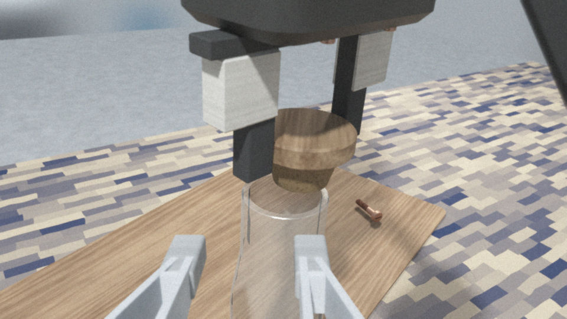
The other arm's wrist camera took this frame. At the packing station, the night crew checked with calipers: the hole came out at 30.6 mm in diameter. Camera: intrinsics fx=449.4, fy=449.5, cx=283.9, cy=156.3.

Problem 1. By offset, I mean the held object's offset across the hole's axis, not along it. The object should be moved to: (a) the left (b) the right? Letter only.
a
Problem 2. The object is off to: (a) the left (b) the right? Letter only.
b
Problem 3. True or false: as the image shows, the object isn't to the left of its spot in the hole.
True
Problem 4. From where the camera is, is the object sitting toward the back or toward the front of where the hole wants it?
back
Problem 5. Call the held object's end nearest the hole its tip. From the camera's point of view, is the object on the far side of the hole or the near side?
The far side
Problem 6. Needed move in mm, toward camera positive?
7 mm
